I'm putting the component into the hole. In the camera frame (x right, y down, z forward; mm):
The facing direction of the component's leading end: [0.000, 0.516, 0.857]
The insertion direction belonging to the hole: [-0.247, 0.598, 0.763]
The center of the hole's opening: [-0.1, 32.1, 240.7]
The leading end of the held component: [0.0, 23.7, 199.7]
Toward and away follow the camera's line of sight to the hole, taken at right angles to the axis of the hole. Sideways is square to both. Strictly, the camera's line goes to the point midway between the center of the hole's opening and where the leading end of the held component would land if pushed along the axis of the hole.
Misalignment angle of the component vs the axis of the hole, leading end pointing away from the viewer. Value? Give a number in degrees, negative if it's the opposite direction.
+12
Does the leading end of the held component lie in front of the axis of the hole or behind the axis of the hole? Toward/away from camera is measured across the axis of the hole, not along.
In front
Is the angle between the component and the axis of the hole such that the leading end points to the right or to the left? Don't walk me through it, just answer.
Right
